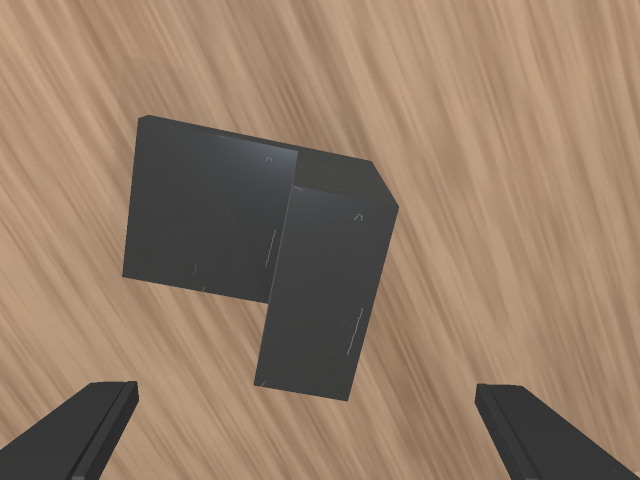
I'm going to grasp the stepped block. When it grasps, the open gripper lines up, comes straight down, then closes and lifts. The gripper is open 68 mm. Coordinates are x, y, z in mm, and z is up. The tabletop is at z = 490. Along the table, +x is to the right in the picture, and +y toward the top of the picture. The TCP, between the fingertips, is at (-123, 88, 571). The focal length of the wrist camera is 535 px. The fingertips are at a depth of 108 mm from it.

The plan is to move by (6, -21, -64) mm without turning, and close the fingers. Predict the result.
A finger catches its edge, and pushes it aside.

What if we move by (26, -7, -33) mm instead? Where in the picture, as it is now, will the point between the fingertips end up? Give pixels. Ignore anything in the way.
(405, 339)
